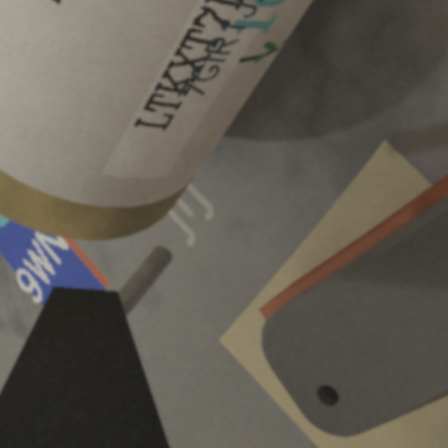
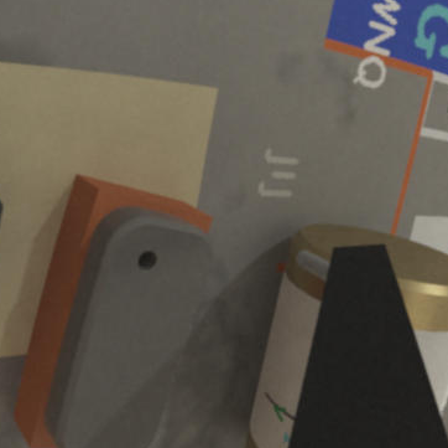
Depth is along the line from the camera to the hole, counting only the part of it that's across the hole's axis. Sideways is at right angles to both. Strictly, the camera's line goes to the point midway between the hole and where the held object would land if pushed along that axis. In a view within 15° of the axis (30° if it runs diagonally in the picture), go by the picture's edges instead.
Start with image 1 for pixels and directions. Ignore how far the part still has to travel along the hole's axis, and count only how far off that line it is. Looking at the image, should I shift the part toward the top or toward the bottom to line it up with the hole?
Shift it toward the bottom of the image.
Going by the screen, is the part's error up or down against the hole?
The error is up on the screen.
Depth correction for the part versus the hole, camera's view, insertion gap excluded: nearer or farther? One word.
nearer
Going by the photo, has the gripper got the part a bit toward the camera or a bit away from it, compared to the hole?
A bit away from the camera, 6.4 mm.
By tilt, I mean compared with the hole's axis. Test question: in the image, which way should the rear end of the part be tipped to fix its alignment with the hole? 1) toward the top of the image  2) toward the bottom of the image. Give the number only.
1
